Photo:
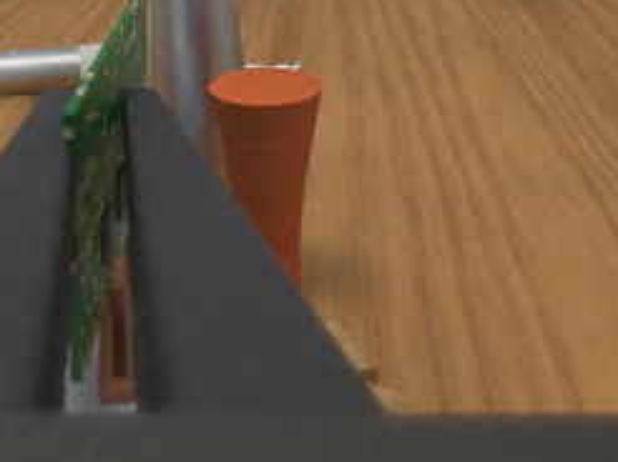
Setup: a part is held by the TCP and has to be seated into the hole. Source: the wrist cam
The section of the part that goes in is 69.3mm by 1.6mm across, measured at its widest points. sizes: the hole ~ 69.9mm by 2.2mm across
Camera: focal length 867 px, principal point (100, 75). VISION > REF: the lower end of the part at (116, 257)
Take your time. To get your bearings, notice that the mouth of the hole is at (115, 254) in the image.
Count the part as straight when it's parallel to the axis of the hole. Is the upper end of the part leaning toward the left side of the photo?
No
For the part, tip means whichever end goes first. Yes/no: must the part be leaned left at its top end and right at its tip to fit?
yes
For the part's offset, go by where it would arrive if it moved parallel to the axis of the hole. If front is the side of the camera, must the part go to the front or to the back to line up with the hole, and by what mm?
To the back, 3.0 mm.
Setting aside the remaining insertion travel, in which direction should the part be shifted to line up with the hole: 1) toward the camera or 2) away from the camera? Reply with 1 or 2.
2
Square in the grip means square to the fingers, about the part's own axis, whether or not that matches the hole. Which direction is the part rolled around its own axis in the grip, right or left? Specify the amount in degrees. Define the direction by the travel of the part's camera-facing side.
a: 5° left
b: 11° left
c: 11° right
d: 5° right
b
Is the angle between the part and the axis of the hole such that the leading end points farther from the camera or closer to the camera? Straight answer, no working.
Farther
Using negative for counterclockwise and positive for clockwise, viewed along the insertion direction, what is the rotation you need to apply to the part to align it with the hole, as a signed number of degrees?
-11°
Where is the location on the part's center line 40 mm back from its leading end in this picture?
(114, 54)
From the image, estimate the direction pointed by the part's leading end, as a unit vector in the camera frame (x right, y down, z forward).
[0.02, 0.94, 0.35]
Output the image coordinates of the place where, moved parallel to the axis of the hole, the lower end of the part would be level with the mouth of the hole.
(116, 262)
